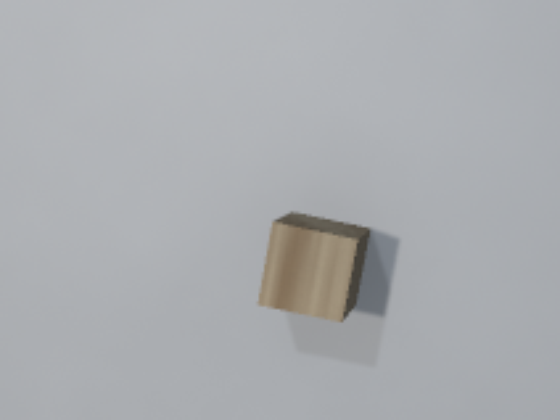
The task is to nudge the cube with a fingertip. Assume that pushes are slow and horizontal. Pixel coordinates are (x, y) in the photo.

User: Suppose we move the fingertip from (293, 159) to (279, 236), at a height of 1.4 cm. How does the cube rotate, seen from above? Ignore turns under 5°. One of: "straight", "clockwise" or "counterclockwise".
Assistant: counterclockwise

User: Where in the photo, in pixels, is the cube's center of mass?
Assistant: (316, 265)

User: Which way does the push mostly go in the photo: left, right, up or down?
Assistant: down
